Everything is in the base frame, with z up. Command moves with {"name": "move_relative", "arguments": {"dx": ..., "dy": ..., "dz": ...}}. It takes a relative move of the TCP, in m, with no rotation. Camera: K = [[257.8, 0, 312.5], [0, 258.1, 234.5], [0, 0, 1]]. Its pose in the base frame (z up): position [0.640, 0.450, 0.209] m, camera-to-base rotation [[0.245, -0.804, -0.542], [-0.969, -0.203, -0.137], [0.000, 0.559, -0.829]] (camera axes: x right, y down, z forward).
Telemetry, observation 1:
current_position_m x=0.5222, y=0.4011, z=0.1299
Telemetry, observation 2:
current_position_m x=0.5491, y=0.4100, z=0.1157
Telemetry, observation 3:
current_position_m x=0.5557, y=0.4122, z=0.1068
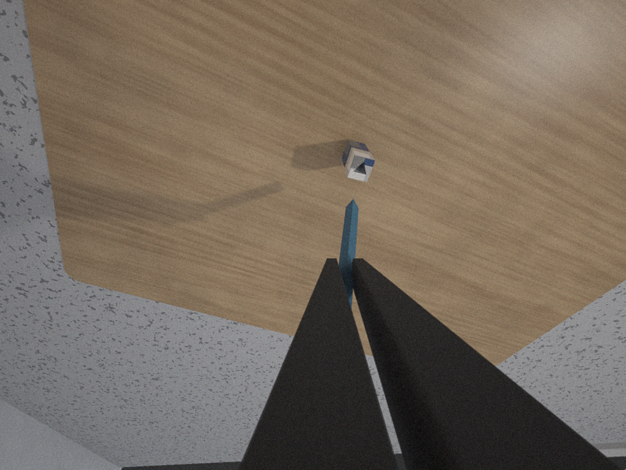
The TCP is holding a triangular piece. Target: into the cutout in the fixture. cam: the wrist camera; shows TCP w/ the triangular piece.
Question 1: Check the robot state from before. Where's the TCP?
x=0.5557, y=0.4122, z=0.1068
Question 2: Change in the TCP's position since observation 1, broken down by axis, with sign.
x=0.0335, y=0.0111, z=-0.0231
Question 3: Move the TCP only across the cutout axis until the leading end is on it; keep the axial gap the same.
{"name": "move_relative", "arguments": {"dx": 0.0208, "dy": -0.0004, "dz": 0.0000}}
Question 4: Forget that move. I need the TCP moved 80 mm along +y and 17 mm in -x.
{"name": "move_relative", "arguments": {"dx": -0.0170, "dy": 0.0800, "dz": 0.0000}}
